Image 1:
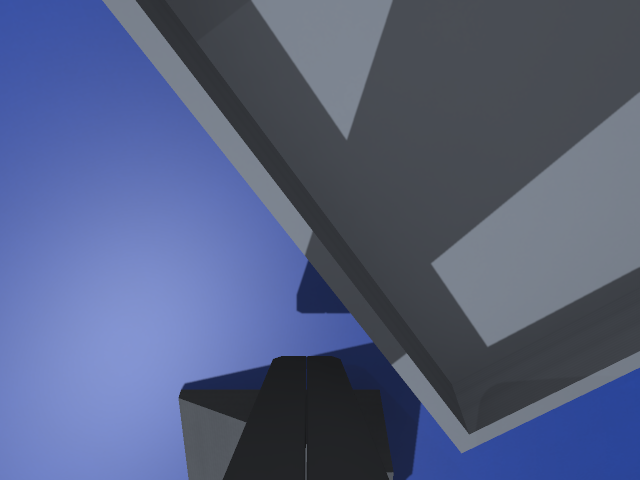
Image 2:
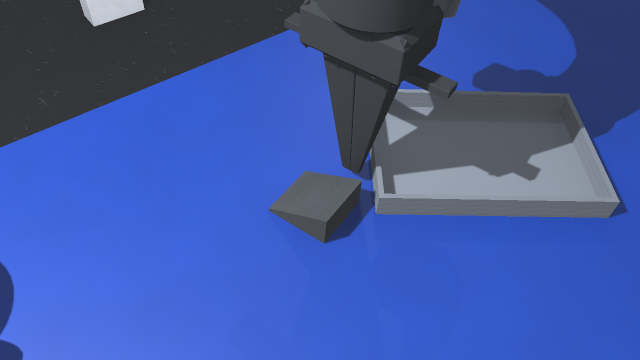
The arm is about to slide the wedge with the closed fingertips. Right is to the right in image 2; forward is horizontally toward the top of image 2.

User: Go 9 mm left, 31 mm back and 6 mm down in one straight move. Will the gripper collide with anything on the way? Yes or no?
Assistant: Yes
